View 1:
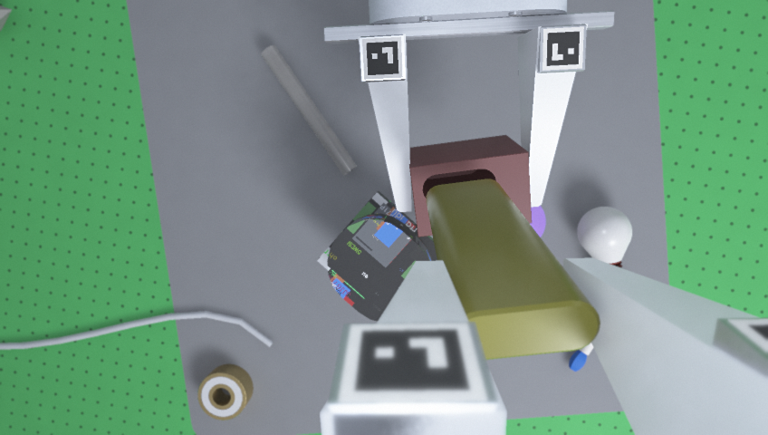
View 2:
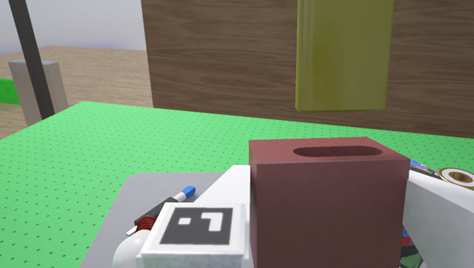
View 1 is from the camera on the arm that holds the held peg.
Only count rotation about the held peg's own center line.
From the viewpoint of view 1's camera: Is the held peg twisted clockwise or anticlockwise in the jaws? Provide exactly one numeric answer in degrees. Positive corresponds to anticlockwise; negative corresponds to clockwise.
6

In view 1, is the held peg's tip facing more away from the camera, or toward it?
away

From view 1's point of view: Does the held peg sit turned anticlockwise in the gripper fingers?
yes

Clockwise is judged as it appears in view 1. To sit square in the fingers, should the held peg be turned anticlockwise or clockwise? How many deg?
clockwise, 6°
